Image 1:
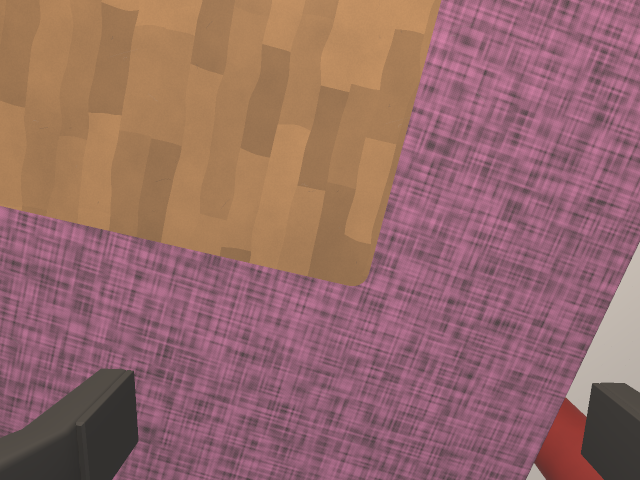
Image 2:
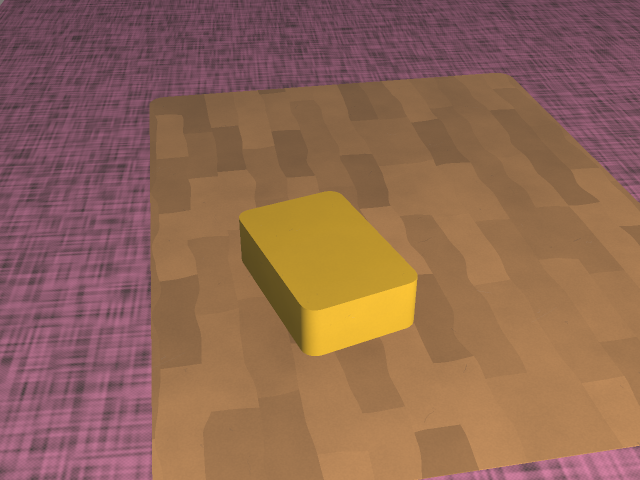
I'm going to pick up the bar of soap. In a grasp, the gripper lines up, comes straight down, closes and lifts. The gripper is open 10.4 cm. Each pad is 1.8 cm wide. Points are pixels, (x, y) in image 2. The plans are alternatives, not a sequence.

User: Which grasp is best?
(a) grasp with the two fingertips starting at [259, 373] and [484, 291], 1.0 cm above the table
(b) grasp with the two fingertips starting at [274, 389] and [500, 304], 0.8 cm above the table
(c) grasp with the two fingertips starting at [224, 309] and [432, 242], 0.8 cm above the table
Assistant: (c)

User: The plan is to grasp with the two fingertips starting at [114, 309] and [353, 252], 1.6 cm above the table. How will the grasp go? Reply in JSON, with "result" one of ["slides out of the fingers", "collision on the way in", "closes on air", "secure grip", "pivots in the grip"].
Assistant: {"result": "collision on the way in"}

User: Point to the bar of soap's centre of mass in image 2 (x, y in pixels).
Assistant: [323, 266]

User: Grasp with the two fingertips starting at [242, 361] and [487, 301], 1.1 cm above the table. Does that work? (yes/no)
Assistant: no

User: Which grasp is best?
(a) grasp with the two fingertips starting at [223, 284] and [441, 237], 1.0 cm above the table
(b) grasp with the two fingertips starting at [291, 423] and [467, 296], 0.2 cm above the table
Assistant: (a)

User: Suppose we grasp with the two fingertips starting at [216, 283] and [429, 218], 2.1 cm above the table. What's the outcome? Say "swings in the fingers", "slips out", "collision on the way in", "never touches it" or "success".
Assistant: success
